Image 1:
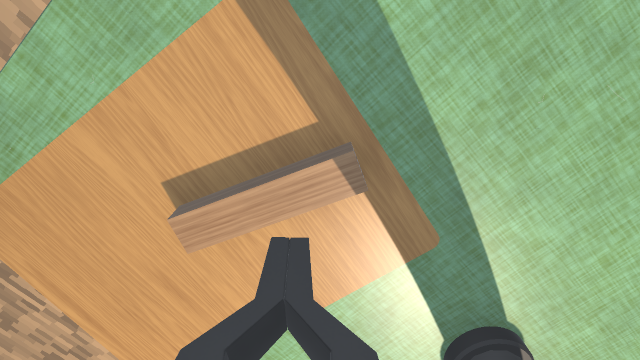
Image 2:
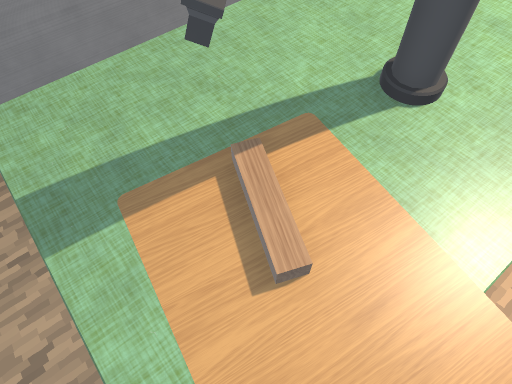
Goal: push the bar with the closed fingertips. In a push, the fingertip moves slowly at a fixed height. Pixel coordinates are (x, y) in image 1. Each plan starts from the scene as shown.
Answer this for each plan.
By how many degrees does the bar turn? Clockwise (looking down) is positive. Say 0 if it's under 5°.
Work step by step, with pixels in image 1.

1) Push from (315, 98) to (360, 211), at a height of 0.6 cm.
Center of mass: (268, 198)
Looking along the push, its line passes 7.0 cm left of the center of mass.
Pushing on the left turns it clockwise.
Answer: 42

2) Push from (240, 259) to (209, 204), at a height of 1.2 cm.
Center of mass: (268, 198)
Looking along the push, its line passes 5.1 cm left of the center of mass.
Pushing on the left turns it clockwise.
Answer: 23
